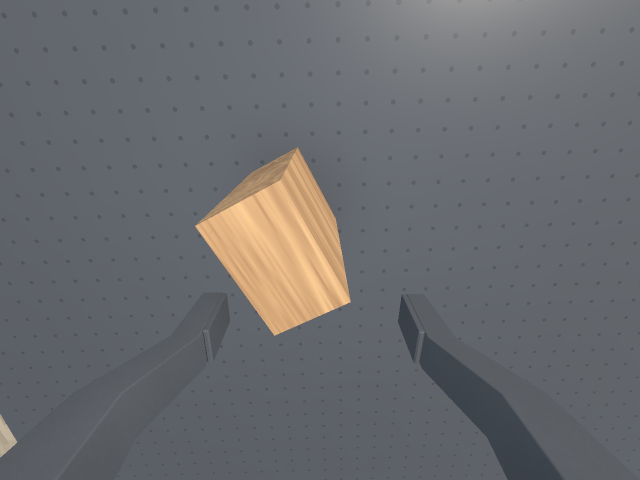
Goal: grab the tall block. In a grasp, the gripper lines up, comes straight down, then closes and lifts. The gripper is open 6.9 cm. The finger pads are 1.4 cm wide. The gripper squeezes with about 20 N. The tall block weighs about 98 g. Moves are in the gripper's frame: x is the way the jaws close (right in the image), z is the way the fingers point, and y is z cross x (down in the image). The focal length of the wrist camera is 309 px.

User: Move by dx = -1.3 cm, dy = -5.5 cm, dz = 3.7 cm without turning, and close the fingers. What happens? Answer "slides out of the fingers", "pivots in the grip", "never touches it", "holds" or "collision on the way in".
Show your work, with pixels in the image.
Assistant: Open fingertips: [208, 154] and [364, 156]
Their height above the table: 5.2 cm
Way in: clear.
The fingers overlap it by 4.5 cm from their tips.
They meet a corner or a slope.
That's too steep for friction to hold.
Answer: slides out of the fingers
